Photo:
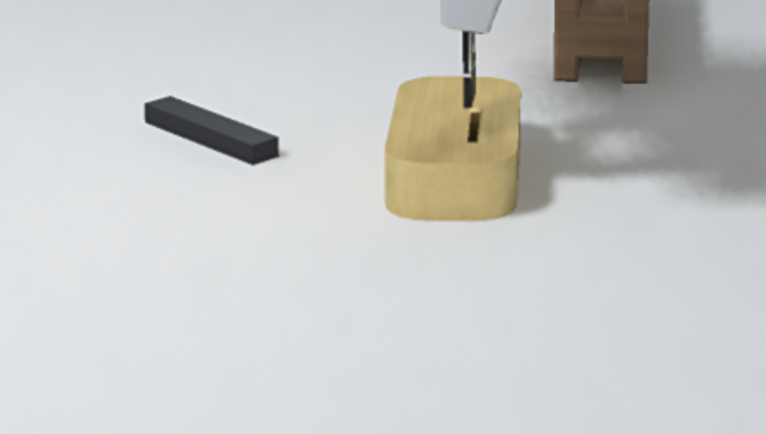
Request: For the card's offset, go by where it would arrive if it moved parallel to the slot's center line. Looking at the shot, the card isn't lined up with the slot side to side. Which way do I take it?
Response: Right
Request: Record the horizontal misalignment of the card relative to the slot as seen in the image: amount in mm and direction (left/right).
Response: 1.1 mm left
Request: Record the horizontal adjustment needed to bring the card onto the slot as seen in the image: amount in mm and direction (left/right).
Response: 1.1 mm right
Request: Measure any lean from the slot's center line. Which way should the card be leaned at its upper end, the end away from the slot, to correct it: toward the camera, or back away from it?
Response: Toward the camera
